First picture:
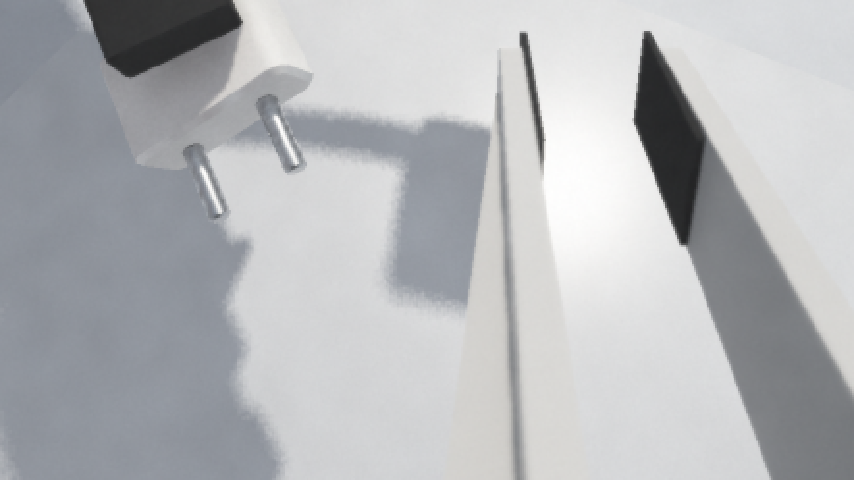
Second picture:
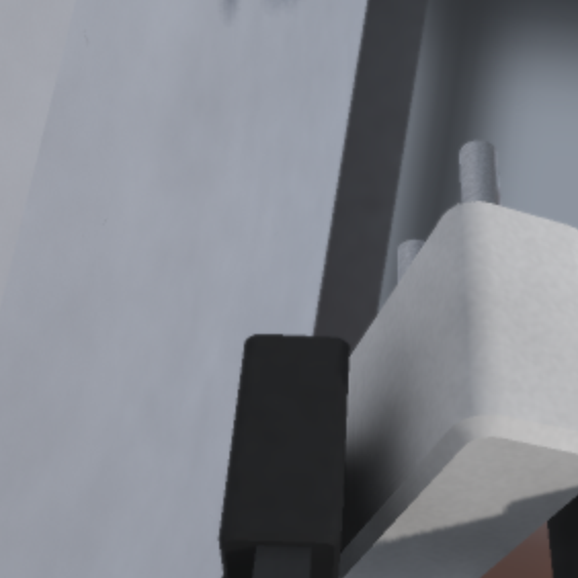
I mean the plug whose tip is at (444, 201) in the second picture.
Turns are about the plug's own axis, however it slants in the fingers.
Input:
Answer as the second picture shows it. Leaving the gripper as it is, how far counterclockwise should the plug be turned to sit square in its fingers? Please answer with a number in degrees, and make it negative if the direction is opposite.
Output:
+18

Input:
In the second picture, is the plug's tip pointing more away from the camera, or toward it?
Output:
away
